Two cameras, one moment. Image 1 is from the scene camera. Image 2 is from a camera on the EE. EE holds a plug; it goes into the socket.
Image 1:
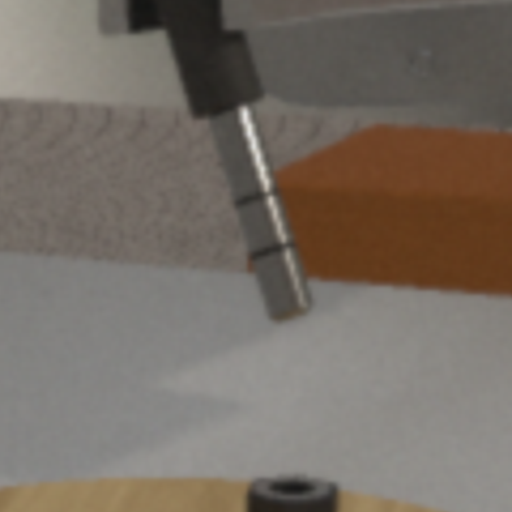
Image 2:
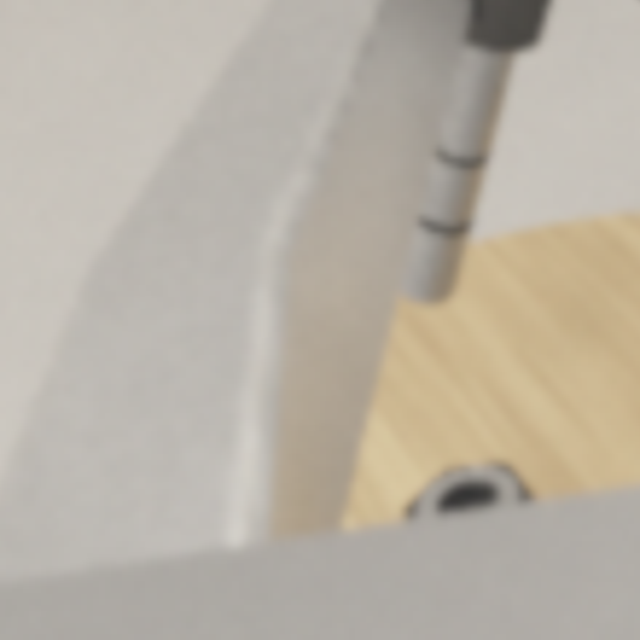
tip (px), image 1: [293, 318]
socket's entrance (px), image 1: [292, 487]
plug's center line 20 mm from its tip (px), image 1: [250, 177]
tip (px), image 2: [422, 291]
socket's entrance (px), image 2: [467, 500]
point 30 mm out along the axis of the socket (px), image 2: [409, 237]
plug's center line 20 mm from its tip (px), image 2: [466, 117]
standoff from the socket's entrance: 24 mm
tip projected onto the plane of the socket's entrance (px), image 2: [468, 500]
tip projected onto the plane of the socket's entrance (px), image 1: [291, 487]

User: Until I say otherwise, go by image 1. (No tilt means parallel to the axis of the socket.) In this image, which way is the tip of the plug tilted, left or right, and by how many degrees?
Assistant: Right, 17 degrees

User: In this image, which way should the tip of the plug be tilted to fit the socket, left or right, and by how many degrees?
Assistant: Left, 17 degrees

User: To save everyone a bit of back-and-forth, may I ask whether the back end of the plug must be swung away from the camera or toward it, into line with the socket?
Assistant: Toward

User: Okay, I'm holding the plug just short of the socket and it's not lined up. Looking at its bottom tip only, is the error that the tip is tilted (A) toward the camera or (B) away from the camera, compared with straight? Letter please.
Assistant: A

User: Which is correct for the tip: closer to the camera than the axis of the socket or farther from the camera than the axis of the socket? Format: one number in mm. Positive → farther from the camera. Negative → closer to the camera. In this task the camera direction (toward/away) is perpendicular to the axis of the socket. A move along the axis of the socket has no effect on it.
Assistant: 0
